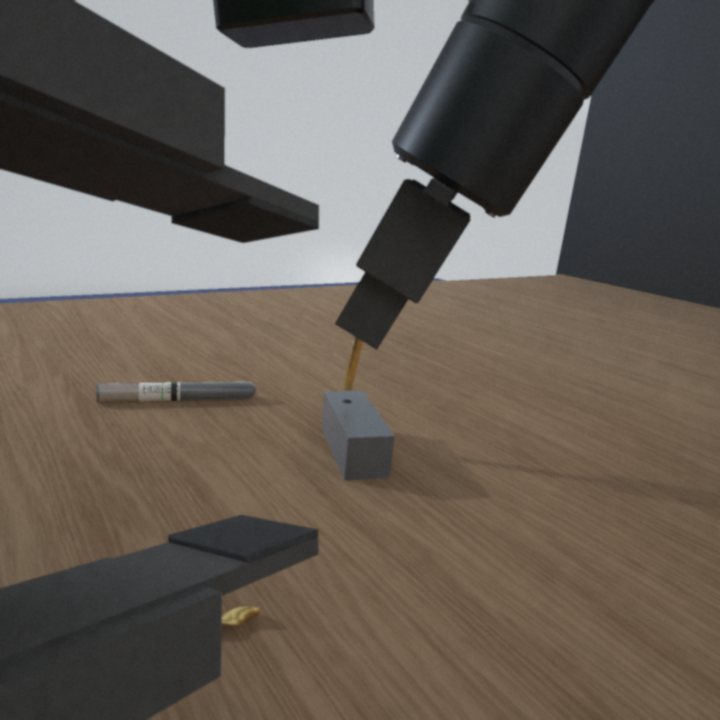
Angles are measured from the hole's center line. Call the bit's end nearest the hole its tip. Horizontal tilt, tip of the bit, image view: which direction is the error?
Left
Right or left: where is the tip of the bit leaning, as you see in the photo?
left
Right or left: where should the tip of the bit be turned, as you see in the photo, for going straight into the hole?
right
